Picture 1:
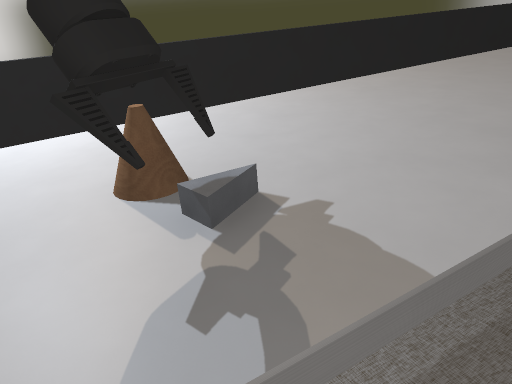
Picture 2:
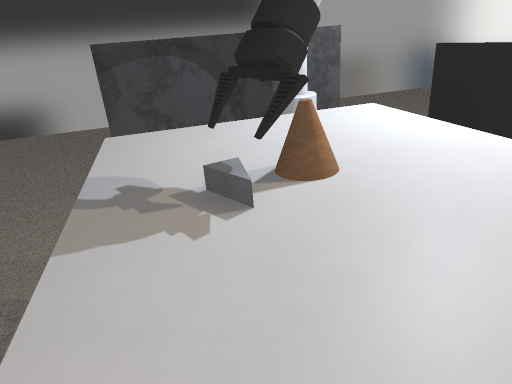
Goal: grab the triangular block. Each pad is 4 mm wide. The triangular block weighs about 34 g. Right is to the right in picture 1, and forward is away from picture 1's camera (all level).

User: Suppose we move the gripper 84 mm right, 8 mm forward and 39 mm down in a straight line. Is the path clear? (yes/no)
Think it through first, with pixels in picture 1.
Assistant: Path of the gripper's tip: [179, 149] to [290, 184]
Height above the table: 56 mm to 17 mm
Nothing is in the way.
Answer: yes
